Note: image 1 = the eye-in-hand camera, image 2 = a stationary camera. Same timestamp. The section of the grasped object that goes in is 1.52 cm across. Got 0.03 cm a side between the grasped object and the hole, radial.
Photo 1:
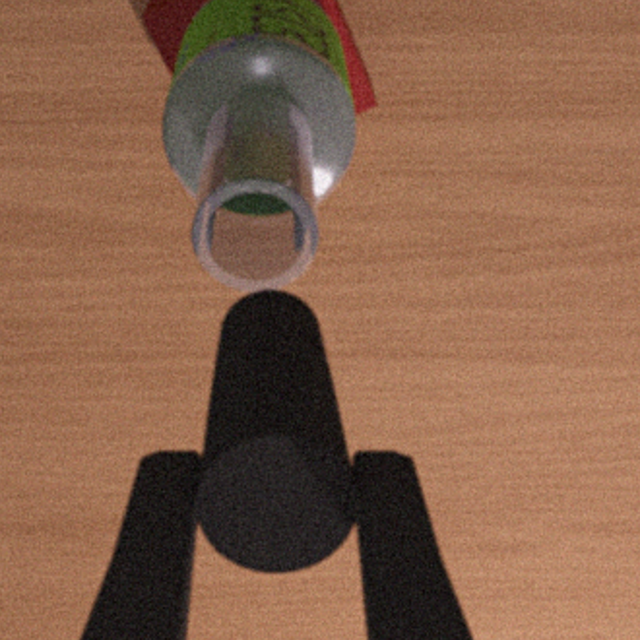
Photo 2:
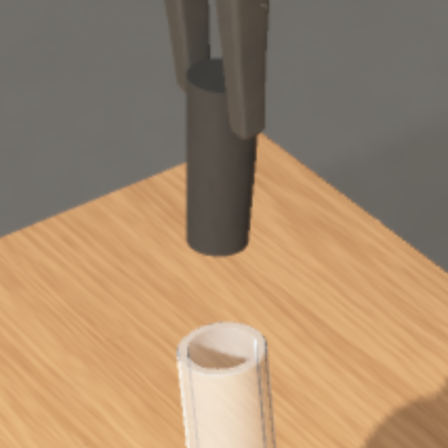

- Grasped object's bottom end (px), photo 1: [270, 335]
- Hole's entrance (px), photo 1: [255, 237]
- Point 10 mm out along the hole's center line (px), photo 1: [253, 266]
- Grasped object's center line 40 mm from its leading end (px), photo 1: [277, 504]
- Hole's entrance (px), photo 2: [221, 347]
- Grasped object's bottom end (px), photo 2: [217, 240]
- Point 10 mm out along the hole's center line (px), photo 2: [218, 311]
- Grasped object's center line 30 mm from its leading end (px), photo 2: [222, 119]
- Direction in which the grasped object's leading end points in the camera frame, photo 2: [-0.06, 0.89, 0.45]
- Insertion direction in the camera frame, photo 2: [0.05, 0.87, 0.50]
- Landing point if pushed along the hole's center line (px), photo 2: [228, 353]
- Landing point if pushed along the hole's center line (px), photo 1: [271, 236]

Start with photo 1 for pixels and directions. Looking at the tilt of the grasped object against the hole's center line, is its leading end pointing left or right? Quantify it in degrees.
Left, 1°

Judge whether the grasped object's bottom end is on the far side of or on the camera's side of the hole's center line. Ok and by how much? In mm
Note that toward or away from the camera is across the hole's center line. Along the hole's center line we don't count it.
0 mm

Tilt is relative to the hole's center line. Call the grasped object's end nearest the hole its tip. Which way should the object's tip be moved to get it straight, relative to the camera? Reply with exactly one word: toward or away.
toward

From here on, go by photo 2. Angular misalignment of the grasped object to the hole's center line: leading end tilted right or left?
Left

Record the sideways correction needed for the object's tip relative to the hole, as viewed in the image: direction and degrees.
Right, 7°

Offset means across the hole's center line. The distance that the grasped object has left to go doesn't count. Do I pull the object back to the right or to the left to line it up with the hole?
left

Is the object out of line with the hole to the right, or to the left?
right
